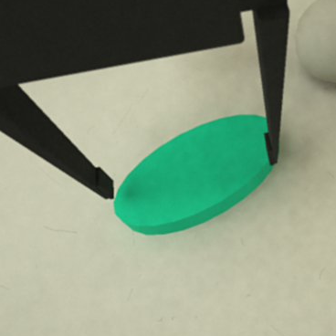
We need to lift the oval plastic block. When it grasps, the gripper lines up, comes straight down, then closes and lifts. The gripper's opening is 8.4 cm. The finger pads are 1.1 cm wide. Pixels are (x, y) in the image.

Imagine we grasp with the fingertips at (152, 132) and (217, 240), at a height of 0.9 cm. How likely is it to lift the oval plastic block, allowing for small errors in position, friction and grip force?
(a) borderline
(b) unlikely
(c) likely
c
